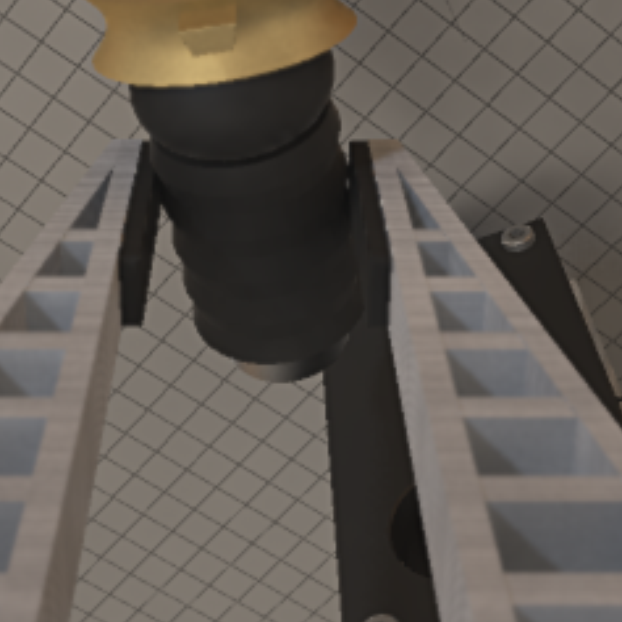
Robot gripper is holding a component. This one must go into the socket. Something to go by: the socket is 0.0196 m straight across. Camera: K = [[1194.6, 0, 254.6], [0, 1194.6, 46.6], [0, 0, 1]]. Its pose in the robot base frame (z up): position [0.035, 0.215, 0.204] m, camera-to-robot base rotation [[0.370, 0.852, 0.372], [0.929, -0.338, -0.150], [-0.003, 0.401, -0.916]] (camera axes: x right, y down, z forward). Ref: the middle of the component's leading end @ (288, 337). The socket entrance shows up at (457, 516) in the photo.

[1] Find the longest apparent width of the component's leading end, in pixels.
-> 119
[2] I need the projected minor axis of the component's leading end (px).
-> 86
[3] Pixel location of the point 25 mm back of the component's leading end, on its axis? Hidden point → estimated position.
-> (257, 195)
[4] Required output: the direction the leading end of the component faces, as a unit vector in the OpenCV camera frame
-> [0.17, 0.84, 0.51]
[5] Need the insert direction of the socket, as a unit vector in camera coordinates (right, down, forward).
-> [0.37, 0.85, 0.37]
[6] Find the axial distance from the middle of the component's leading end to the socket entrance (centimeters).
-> 3.11
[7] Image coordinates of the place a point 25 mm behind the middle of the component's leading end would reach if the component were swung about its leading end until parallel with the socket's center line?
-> (218, 189)
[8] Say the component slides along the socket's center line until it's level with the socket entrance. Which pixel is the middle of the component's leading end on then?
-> (364, 498)
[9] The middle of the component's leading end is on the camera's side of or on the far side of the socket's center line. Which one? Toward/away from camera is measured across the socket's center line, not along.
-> Far side
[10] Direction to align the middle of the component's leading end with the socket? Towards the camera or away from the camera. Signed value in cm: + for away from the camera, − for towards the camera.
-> -1.07
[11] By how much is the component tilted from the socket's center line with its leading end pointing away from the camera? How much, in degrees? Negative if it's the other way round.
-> 10
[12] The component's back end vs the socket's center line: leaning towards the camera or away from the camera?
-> Towards
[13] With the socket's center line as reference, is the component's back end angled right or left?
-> Right
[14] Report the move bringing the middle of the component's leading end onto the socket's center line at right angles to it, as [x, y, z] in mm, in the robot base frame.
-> [0.0, 12.9, 8.2]
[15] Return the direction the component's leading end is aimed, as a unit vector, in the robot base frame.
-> [0.97, -0.20, -0.13]
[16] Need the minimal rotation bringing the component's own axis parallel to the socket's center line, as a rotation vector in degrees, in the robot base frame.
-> [0, -8, 12]
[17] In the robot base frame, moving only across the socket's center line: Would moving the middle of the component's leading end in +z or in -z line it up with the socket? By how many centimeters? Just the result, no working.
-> 0.82 cm +z
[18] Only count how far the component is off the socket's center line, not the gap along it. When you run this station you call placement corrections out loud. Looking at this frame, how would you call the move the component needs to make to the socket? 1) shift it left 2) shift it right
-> 2
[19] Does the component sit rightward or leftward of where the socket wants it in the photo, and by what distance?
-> Leftward, 10.9 mm
